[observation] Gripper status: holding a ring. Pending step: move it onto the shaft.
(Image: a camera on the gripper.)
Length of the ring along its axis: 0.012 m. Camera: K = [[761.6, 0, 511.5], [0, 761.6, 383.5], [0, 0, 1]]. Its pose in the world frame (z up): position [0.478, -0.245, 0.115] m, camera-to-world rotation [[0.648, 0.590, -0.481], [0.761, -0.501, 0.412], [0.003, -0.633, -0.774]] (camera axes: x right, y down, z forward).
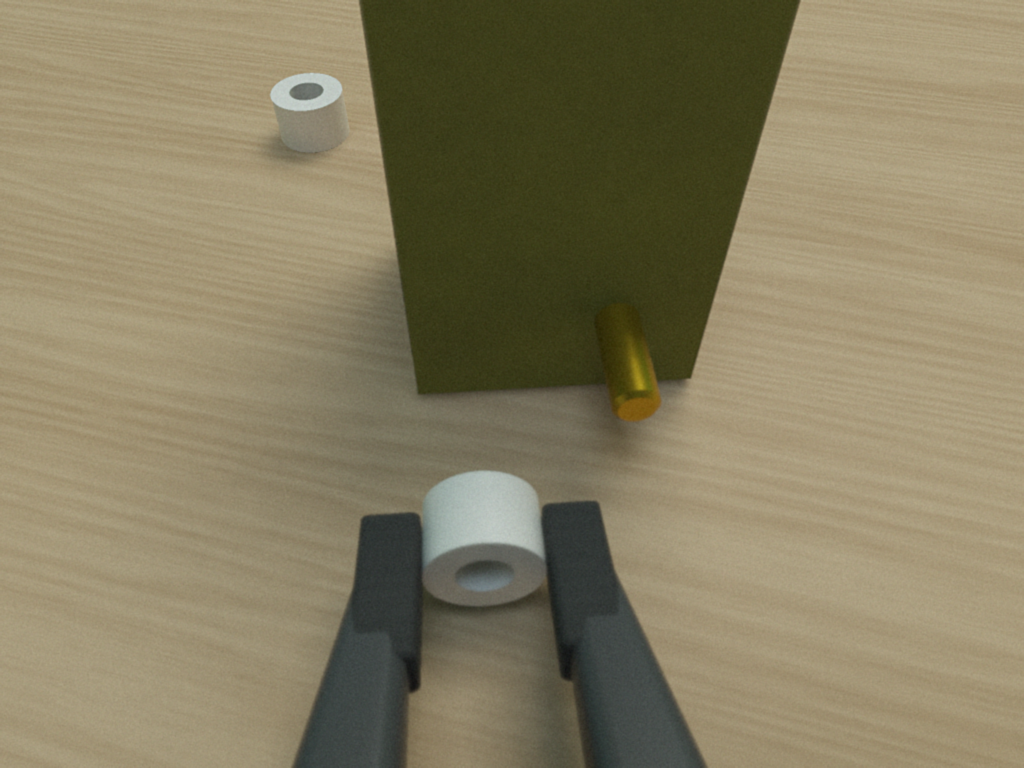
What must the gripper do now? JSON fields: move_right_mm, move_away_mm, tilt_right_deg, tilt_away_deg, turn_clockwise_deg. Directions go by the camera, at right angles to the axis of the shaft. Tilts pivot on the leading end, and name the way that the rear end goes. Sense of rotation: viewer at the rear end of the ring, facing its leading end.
{"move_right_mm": 26.1, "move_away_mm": -4.7, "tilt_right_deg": -1, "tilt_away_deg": 4, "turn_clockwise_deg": 0}
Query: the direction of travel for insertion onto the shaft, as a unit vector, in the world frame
[-0.81, 0.59, 0.00]
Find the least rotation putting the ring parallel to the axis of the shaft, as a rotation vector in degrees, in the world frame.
[2, 3, 0]
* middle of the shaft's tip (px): (637, 409)
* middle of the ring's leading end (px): (480, 505)
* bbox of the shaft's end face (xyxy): [617, 397, 656, 421]
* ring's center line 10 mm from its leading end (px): (484, 562)
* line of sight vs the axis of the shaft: 54 degrees
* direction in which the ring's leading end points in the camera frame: [-0.08, -0.72, 0.68]
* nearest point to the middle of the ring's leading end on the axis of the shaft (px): (650, 466)
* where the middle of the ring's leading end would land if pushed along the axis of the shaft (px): (477, 448)
